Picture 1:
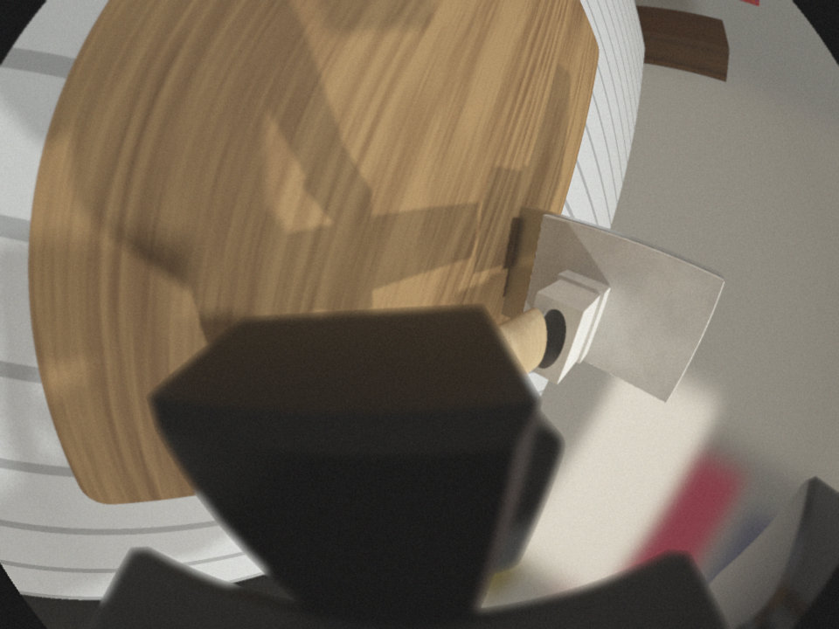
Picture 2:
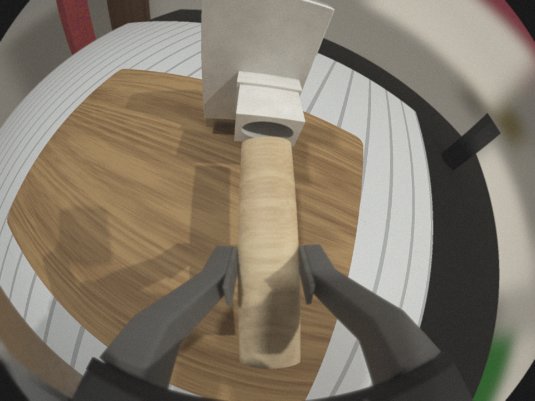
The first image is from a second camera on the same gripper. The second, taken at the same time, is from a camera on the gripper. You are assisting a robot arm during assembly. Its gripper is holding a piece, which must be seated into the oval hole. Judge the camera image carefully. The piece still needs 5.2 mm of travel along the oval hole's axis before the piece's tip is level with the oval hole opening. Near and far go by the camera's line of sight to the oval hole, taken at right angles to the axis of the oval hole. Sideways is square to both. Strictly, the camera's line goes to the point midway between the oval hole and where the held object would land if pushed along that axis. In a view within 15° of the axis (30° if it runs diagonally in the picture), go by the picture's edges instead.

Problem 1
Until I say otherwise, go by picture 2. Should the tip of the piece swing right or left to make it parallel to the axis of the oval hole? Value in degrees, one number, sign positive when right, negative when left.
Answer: -0.8

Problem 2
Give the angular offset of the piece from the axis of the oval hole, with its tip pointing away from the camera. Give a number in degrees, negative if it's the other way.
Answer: -3.7

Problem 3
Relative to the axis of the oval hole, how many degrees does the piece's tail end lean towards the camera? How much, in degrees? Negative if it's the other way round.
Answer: -3.7

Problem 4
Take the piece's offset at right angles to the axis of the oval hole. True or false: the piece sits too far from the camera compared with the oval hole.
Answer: True

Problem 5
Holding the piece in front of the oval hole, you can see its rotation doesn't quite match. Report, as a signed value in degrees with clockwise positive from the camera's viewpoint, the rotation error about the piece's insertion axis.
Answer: -10.9 degrees

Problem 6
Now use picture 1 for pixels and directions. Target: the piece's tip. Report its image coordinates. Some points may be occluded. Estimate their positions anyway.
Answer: (532,339)

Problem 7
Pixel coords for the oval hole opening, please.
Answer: (548,340)

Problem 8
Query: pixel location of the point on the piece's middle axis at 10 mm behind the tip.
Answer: (520,346)

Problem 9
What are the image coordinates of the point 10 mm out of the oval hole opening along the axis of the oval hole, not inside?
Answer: (538,348)

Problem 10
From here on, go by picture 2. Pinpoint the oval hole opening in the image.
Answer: (267,131)

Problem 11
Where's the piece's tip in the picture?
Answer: (266,143)

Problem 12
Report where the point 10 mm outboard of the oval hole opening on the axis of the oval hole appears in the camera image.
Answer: (268,144)

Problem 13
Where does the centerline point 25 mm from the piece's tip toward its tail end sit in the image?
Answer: (267,182)

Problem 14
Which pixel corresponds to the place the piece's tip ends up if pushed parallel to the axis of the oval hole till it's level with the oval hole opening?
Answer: (266,137)

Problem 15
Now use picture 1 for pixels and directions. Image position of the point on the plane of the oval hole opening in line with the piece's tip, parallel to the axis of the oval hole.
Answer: (537,335)

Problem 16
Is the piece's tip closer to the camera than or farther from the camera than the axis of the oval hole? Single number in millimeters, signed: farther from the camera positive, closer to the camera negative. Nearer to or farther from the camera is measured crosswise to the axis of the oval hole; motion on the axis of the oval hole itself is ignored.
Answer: 3

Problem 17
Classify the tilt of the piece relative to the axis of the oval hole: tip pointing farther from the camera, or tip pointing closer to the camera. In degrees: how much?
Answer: 1.8° closer
